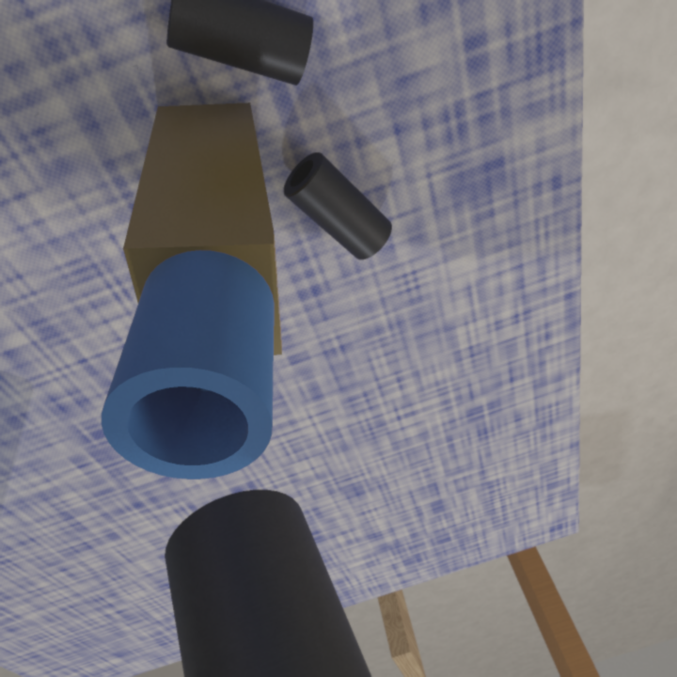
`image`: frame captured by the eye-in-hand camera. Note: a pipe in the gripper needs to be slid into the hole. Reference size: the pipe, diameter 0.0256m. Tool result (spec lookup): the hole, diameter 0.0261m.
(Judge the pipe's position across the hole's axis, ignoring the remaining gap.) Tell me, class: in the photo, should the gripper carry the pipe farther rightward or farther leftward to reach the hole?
It should carry it farther leftward.
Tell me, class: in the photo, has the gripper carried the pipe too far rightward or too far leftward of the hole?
It has carried it too far rightward.
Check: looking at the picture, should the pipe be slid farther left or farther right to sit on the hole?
Farther left
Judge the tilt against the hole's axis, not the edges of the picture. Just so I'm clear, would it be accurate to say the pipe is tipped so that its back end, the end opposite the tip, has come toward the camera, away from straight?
Yes
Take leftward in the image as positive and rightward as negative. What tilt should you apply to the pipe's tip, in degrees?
-16°
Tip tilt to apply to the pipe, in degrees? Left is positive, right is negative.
-16°
